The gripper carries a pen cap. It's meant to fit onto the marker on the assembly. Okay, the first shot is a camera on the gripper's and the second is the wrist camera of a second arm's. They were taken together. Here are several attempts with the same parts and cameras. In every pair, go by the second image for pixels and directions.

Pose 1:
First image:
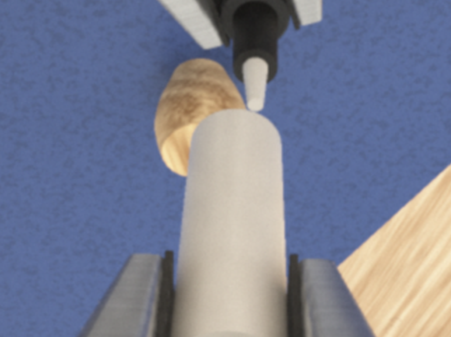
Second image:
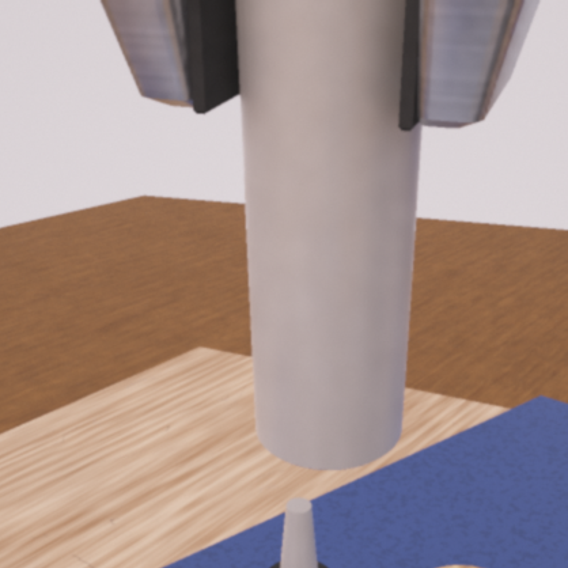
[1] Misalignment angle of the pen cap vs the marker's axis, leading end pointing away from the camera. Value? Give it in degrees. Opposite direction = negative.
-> +3
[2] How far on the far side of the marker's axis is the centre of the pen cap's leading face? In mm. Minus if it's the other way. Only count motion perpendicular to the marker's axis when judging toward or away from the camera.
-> -1.0
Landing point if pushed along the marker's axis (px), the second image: (326, 511)
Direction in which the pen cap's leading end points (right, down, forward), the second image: [0.01, 0.83, 0.56]

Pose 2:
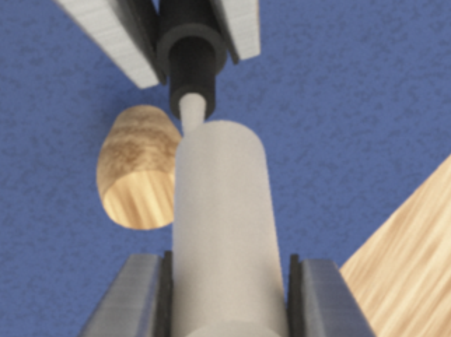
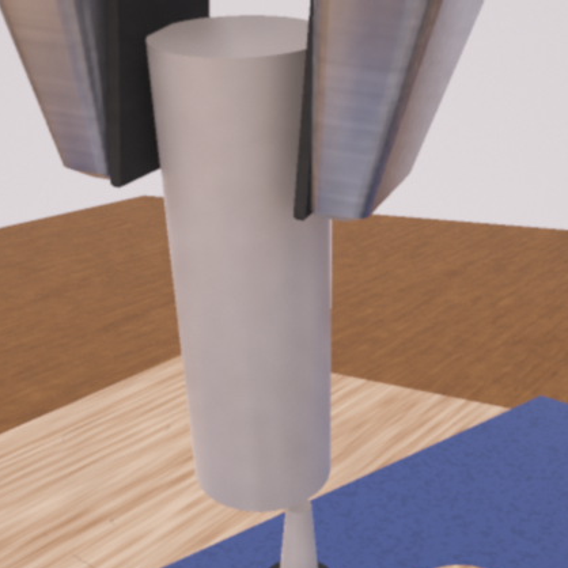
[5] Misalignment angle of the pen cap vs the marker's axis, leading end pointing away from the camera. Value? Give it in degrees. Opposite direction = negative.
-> +4
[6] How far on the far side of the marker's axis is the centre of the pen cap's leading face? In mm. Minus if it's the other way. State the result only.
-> +2.4
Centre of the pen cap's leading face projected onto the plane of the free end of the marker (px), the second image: (263, 491)
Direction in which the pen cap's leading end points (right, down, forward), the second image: [0.02, 0.82, 0.58]

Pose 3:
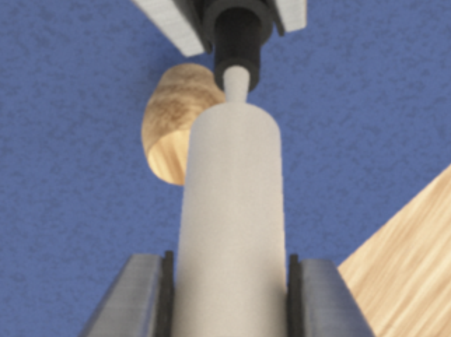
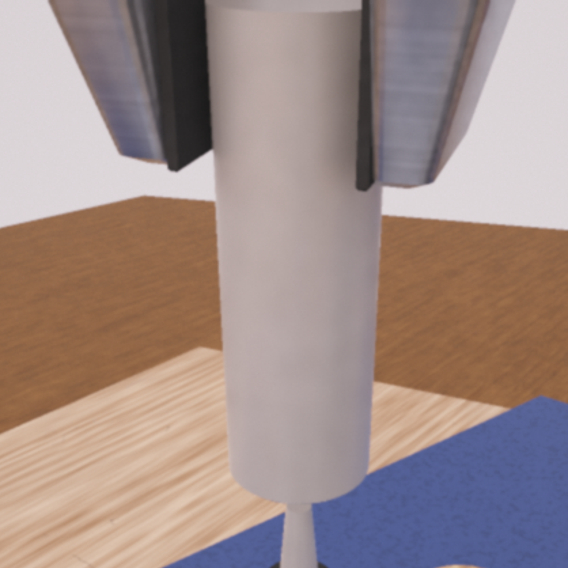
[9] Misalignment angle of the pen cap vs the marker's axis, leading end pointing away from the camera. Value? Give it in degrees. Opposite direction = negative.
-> 0
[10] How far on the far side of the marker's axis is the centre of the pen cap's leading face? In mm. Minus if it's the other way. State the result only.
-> 0.0
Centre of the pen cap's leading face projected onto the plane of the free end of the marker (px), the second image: (298, 505)
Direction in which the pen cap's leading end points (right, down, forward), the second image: [0.00, 0.85, 0.52]

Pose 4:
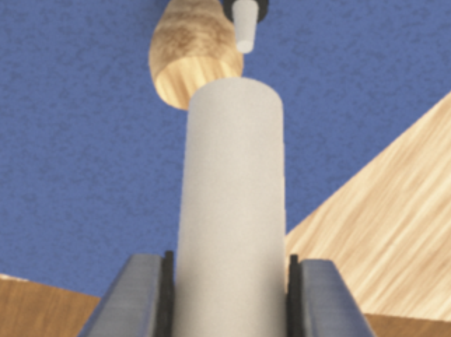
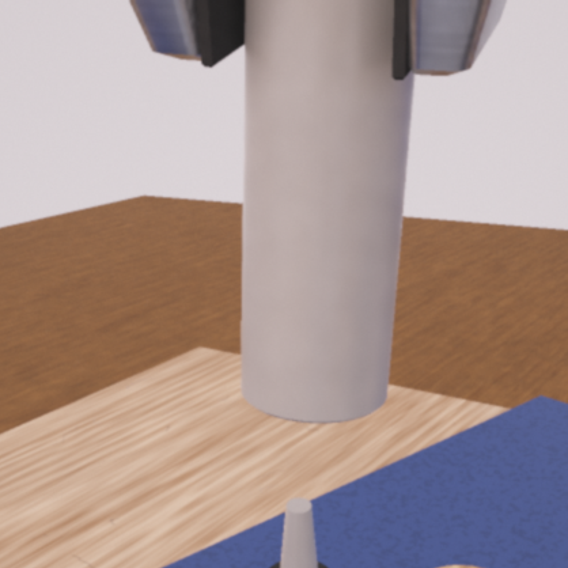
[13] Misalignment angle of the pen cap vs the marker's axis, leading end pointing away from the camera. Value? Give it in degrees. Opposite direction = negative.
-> -7
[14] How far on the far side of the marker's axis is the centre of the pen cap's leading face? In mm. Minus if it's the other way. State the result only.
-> +0.6
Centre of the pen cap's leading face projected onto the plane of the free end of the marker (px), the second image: (312, 501)
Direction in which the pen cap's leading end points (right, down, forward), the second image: [-0.04, 0.91, 0.42]

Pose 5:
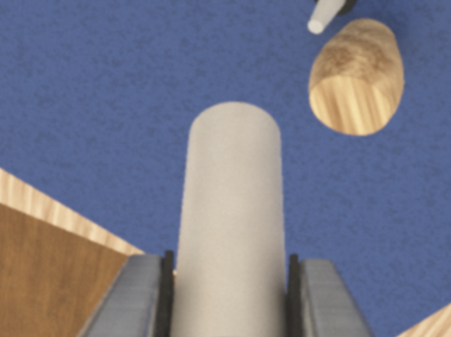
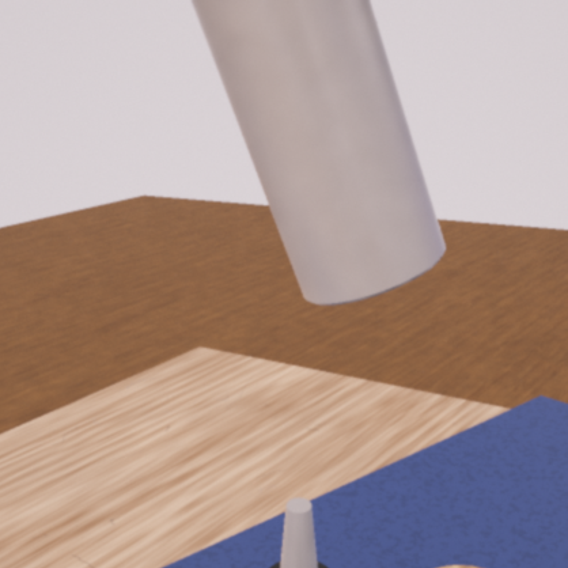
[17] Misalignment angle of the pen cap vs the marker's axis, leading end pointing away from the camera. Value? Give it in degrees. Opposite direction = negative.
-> -6
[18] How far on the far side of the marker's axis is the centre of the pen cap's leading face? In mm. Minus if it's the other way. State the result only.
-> +5.6
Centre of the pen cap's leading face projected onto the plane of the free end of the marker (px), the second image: (364, 474)
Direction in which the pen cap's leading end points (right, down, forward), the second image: [0.35, 0.85, 0.39]
